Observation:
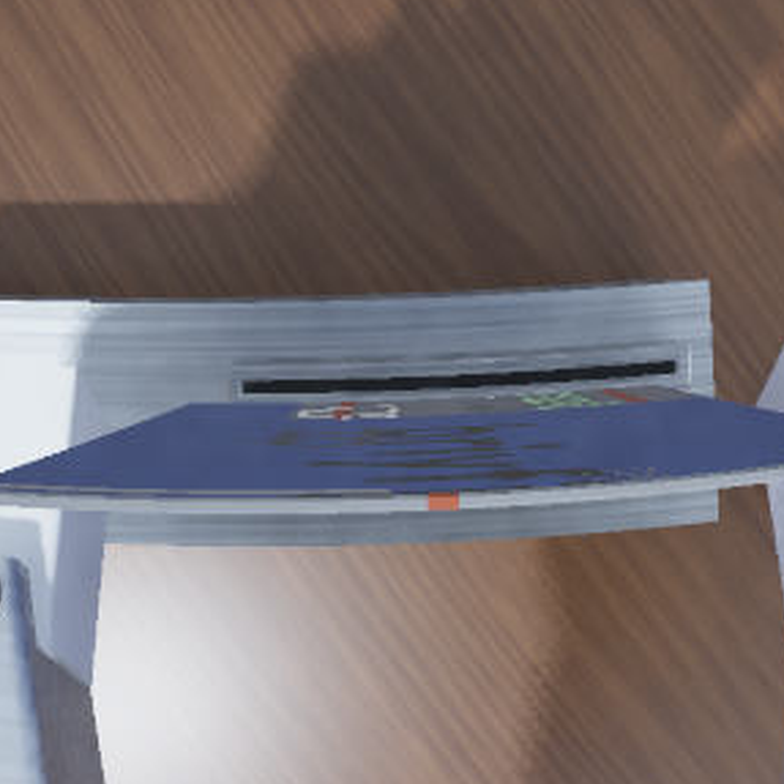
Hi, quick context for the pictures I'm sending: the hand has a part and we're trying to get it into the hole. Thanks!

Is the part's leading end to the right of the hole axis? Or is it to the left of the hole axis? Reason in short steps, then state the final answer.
Leading end at [423, 403], hole at [460, 381]
Gap along the axis ≈ 12.9 mm
Pushed straight in, it lands at [421, 392]
Its miss has a component of 39.6 px to the left
Scale that way ≈ 8.02 px/mm
Offset = 39.6 / 8.02 = 4.9 mm
=> left
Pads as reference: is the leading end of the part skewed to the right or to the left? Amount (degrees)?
1° left
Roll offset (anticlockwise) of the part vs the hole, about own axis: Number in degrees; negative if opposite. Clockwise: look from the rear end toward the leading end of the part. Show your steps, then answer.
Across its leading end, its midline runs from [202, 407] to [642, 389]
Matched to the hole, that would run from [202, 407] to [642, 389]
So it's rolled about 0°
=> 0
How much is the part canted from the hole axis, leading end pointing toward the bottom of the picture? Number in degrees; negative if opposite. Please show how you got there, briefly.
Leading end at [423, 403]
50 mm back along its center line: [434, 441]
If it were straight, that would be at [435, 466]
The difference has a component of 24.8 px toward the top of the picture
At about 12.19 px/mm, that's 24.8 / 12.19 = 2.0 mm
Its rear end leans asin(2.0 / 50) = 2° that way, so its leading end points toward the bottom of the picture
=> 2
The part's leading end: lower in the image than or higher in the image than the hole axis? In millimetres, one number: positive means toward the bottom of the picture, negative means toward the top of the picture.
1.3
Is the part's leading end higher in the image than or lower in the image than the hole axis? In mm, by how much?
1.3 mm lower
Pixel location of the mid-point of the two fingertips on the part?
[434, 401]
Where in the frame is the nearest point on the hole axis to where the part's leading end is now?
[465, 391]
